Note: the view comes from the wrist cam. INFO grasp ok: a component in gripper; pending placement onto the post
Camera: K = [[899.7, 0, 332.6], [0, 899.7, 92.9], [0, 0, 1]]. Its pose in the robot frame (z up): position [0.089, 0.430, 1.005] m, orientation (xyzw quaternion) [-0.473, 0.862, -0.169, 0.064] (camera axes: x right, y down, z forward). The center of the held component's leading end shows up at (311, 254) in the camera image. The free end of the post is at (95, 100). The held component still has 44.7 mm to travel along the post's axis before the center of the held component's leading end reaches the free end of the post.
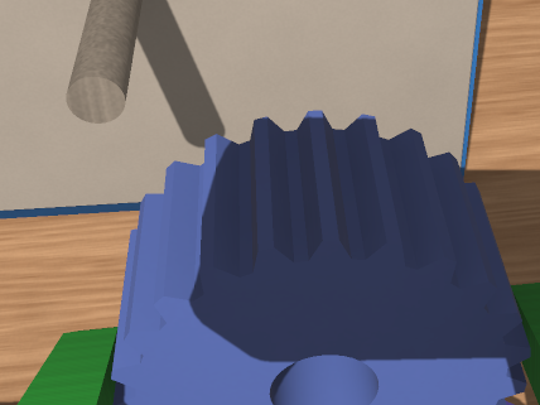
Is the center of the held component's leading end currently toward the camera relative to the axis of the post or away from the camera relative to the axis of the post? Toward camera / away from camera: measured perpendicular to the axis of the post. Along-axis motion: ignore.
Toward
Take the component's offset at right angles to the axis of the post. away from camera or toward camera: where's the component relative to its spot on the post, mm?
toward camera, 8.4 mm
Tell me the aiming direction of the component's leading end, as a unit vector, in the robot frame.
[0.73, -0.40, -0.56]
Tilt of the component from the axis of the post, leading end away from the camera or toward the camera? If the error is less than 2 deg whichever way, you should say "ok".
ok
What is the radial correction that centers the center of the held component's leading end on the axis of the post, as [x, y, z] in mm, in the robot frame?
[15.5, 32.3, -2.9]
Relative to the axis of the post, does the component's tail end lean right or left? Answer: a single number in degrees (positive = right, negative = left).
0
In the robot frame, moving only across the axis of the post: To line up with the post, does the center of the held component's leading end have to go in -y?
No
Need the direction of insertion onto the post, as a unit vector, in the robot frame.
[0.73, -0.40, -0.56]
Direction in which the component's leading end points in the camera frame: [-0.09, -0.58, 0.81]
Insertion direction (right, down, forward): [-0.09, -0.58, 0.81]
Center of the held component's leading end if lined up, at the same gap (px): (55, 288)
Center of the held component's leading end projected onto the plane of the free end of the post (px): (294, 74)
